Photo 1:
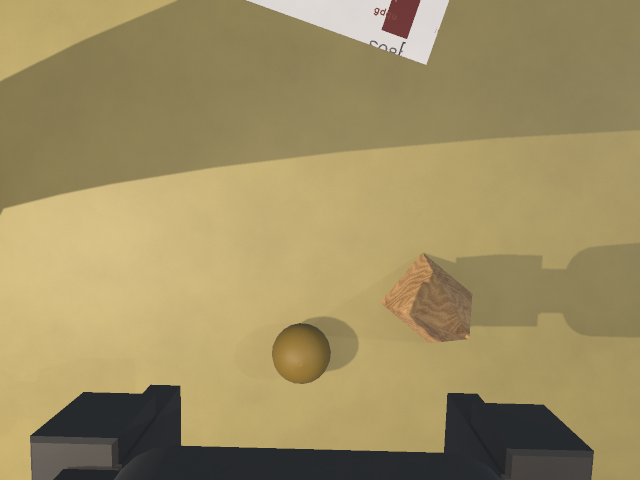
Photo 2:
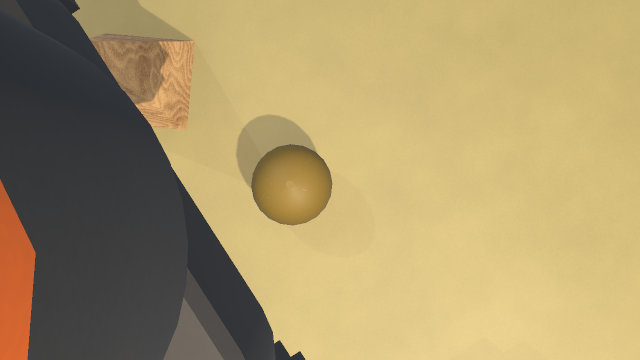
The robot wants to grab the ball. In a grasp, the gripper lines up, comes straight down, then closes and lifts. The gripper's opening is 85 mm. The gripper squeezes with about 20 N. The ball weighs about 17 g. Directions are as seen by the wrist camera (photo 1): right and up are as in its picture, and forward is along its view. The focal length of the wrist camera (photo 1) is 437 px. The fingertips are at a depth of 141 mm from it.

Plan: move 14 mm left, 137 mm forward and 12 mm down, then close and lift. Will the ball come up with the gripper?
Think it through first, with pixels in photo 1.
Open fingertips: [227, 348] and [361, 351]
Their height above the table: 22 mm
Way in: clear.
The fingers overlap it by 16 mm from their tips.
Width at the pads: 36 mm
Once gripped, the pads press on it about 10° from head-on.
Weight: about 17 g
Center of mass: [301, 353], 3 mm horizontally from the middle of where it's gripped
The pads can hold that.
Answer: Yes

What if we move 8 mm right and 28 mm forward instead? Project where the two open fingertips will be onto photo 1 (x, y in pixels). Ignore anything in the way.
[225, 386] and [444, 392]

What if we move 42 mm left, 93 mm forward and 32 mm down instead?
[156, 407] and [316, 411]

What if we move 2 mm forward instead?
[183, 414] and [443, 421]

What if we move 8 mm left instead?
[155, 416] and [418, 423]

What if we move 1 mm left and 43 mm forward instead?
[210, 374] and [412, 380]

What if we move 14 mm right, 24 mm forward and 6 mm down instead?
[237, 406] and [463, 412]
